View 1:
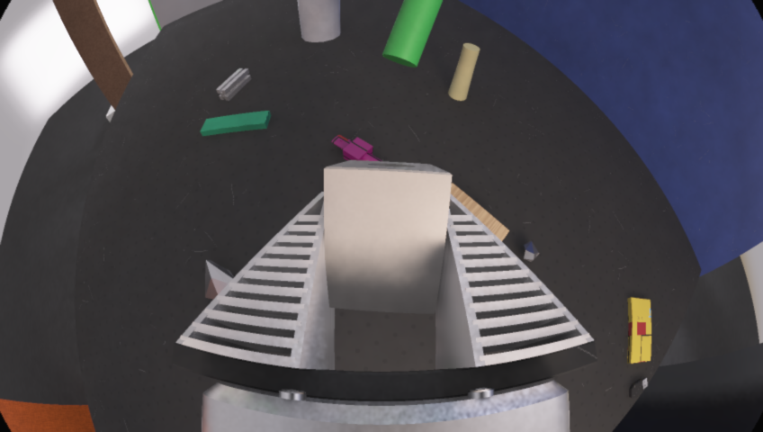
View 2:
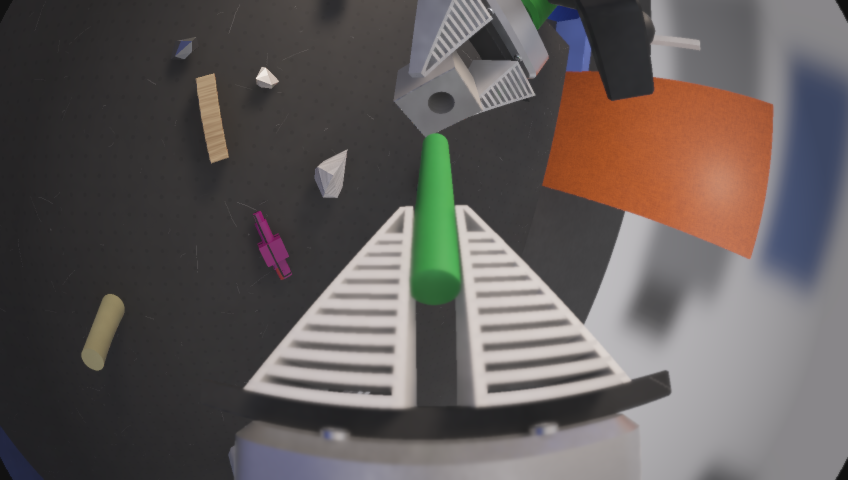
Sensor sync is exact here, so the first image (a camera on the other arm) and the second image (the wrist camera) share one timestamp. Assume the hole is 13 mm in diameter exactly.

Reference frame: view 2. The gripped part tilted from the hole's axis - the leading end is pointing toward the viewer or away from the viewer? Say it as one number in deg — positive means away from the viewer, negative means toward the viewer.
19
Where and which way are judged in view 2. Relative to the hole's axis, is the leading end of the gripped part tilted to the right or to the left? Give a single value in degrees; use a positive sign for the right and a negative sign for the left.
1
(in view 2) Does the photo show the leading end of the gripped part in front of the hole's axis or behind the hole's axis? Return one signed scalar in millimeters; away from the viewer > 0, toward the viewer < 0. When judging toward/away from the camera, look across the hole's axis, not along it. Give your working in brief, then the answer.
View 2: leading end at (435, 145), hole at (441, 103)
View 1: leading end at (399, 60), hole at (391, 165)
Let g be the gap along the axis, d the offset away from view 2's camera, and s the offset to the right in view 2
s ≈ -3.9 mm
In view 2 it looks 17.3 mm out along the axis: 0.53 g + 0.85 d + 0.02 s = 17.3
In view 1 it looks 31.1 mm out along the axis: 1.0 g + 0.03 d - 0.05 s = 31.1
Solving: g = 30.9 mm, d = 1.2 mm
=> 1.2
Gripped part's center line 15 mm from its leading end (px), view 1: (416, 17)
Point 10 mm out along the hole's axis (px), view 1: (393, 128)
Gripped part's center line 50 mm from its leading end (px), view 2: (434, 213)
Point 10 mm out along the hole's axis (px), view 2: (442, 114)
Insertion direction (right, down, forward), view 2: [0.00, -0.85, 0.53]
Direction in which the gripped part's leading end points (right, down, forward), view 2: [0.04, -0.63, 0.78]
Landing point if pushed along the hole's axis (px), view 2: (433, 105)
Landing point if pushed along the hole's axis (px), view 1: (394, 164)
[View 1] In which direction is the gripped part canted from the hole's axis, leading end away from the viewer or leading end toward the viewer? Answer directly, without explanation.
Away
